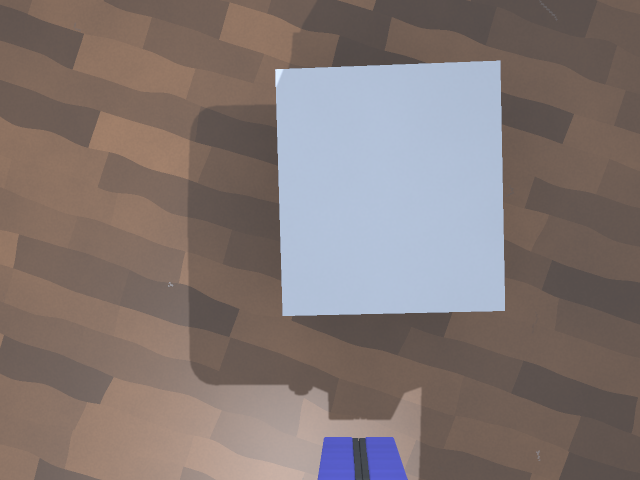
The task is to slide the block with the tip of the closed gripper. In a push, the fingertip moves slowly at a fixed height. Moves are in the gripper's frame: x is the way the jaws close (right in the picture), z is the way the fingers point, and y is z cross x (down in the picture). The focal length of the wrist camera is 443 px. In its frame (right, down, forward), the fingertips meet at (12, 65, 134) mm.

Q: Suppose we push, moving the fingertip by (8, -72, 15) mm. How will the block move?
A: It slides along with almost no turn.
